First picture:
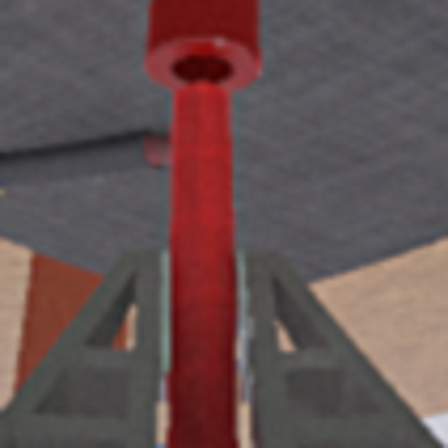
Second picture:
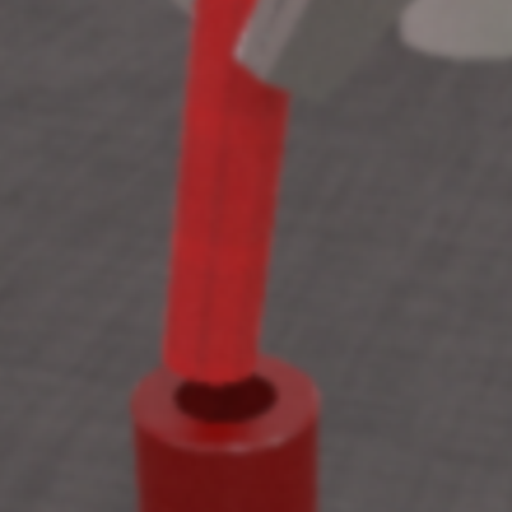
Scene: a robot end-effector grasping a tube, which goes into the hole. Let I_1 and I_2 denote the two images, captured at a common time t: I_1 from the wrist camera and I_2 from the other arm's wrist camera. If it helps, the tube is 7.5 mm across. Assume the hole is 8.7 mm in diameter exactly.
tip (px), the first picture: (201, 98)
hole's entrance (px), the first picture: (202, 70)
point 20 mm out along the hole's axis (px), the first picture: (197, 201)
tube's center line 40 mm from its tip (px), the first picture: (202, 371)
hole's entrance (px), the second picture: (225, 395)
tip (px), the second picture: (209, 359)
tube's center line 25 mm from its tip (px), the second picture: (242, 57)
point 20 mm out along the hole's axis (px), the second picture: (220, 169)
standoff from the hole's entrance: 0.0038 m
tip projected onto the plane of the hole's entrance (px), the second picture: (210, 399)
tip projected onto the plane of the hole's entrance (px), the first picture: (202, 75)

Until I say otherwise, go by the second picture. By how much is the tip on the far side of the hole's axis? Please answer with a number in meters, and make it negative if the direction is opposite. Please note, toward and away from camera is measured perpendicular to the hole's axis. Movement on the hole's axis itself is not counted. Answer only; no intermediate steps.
-0.0005

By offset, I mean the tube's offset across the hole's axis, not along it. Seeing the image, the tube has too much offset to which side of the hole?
The left

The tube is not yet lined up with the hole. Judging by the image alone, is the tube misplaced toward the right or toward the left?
Toward the left

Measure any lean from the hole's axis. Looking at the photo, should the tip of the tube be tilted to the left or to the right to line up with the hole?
To the right.
